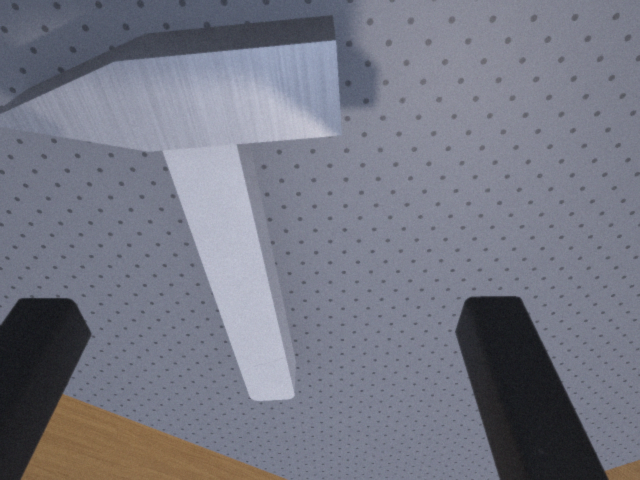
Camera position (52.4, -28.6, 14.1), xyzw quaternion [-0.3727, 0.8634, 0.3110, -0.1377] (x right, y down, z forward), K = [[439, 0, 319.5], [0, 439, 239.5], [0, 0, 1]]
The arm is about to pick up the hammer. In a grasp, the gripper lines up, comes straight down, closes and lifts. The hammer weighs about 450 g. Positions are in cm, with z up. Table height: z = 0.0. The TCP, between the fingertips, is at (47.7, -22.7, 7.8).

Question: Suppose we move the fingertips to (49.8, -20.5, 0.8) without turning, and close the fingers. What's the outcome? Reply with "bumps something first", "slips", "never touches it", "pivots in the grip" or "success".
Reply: success

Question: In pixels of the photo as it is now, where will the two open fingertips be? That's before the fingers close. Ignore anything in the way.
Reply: (77, 159) and (318, 158)

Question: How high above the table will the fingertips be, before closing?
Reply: 0.8 cm

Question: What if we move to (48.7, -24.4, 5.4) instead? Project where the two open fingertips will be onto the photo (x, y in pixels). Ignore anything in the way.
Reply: (124, 184) and (472, 183)

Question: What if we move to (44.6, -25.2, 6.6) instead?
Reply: (270, 292) and (599, 291)

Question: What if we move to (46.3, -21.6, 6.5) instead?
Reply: (133, 322) and (439, 320)

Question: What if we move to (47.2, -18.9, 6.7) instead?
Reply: (51, 357) and (342, 356)

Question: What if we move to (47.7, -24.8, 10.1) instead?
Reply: (89, 370) and (605, 368)
